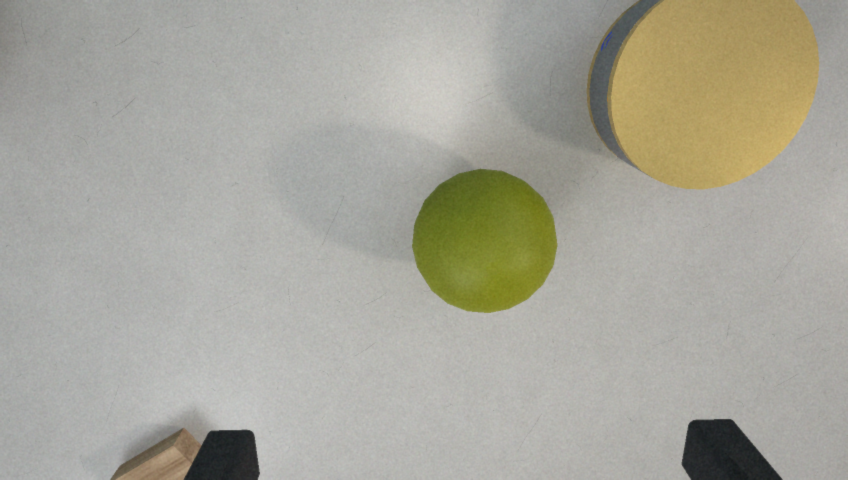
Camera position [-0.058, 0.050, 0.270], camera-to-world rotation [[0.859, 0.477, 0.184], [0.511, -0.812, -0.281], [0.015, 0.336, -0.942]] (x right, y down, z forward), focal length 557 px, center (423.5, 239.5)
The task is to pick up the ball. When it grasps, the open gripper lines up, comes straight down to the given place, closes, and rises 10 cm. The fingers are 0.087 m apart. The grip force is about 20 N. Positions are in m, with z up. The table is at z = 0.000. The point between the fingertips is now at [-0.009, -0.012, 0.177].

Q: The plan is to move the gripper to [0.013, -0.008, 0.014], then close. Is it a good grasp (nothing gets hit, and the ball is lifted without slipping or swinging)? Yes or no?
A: Yes

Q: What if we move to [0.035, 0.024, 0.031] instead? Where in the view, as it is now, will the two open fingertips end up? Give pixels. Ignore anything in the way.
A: [467, 206] and [661, 203]
